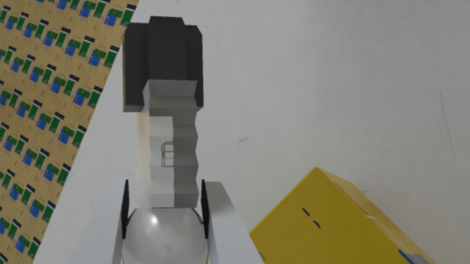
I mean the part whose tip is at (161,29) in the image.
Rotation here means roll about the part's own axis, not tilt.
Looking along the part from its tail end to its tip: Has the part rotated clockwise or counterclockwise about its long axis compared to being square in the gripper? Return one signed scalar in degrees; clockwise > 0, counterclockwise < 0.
9

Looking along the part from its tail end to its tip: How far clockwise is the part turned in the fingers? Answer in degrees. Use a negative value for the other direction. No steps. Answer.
9

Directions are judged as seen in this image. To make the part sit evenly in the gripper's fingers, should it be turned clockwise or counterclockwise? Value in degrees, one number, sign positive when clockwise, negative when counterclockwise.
-9

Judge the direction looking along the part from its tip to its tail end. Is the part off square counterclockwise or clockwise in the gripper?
counterclockwise
